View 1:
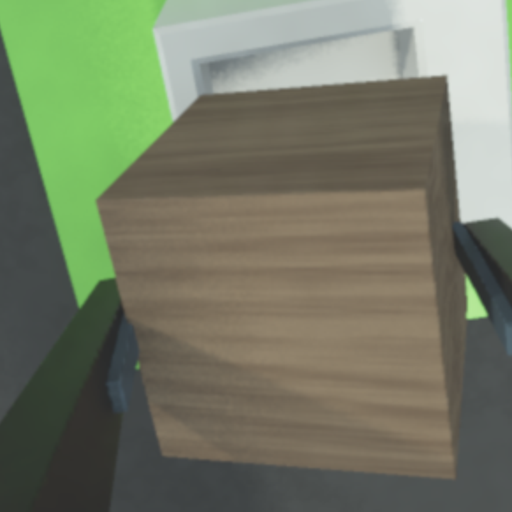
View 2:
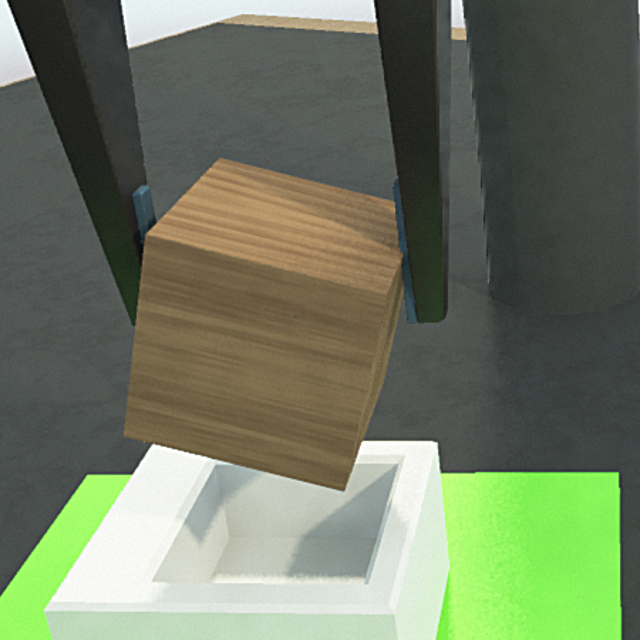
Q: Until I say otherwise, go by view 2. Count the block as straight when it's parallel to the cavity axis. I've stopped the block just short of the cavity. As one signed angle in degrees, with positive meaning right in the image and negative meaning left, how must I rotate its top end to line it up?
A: -16°

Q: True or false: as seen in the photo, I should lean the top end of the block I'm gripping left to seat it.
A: True

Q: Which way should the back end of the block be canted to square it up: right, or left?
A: It should be canted left.

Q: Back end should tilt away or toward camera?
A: away
